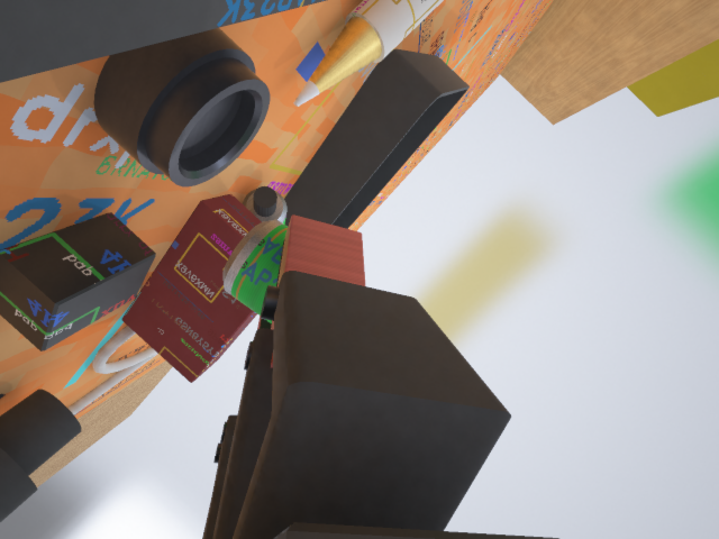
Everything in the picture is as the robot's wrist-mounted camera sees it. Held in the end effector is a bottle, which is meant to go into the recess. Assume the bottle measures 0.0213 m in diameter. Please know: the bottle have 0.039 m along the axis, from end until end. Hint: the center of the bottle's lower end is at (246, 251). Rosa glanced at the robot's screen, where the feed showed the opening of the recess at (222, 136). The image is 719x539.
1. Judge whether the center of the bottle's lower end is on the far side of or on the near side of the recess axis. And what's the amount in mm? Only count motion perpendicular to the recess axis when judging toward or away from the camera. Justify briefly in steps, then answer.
Leading end at (246, 251), recess at (222, 136)
Gap along the axis ≈ 20.6 mm
Pushed straight in, it lands at (184, 193)
Its miss has a component of 12.4 px to the far side
Scale that way ≈ 1.81 px/mm
Offset = 12.4 / 1.81 = 6.9 mm
So: Far side, 6.9 mm

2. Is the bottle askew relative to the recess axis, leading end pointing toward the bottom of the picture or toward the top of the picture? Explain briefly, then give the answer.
Leading end at (246, 251)
10 mm back along its center line: (279, 274)
If it were straight, that would be at (276, 278)
The difference has a component of 5.6 px toward the top of the picture
At about 4.11 px/mm, that's 5.6 / 4.11 = 1.4 mm
Its back end leans asin(1.4 / 10) = 8° that way, so its leading end points toward the bottom of the picture
So: Down

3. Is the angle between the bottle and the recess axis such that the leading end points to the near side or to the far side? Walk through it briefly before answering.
If it were straight, the bottle would be seen about 79° from end-on
It's seen about 74° from end-on
Its back end leans 79 - 74 = 5° to the near side, so its leading end points to the far side
So: Far side

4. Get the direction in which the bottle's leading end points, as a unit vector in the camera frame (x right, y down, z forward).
[-0.82, -0.57, 0.04]

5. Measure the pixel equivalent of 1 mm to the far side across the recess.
2.0
